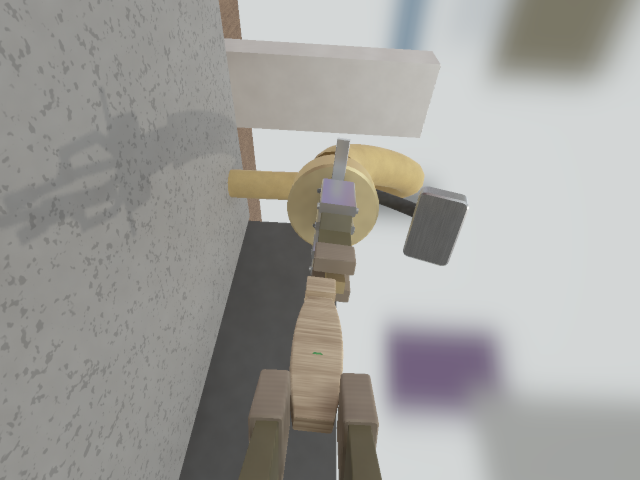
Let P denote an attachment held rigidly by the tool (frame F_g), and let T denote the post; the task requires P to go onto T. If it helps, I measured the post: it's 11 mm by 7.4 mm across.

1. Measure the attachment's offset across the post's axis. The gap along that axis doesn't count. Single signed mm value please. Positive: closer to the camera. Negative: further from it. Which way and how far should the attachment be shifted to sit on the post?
-1.1

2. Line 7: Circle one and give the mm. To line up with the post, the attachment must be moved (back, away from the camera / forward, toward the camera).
Back, away from the camera, 1.1 mm

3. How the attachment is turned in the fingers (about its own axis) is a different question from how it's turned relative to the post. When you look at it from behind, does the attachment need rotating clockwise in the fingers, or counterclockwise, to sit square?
counterclockwise

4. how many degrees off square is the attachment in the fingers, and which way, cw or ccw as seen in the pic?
4.5° cw

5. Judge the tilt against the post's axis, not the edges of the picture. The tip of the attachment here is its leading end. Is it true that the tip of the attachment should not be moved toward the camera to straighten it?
Yes

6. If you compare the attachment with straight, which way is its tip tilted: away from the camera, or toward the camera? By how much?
Toward the camera, 4.1 degrees

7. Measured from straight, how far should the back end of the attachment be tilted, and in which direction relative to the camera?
4.1°, toward the camera

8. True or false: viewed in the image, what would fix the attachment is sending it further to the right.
True

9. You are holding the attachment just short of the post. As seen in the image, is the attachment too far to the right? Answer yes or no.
No
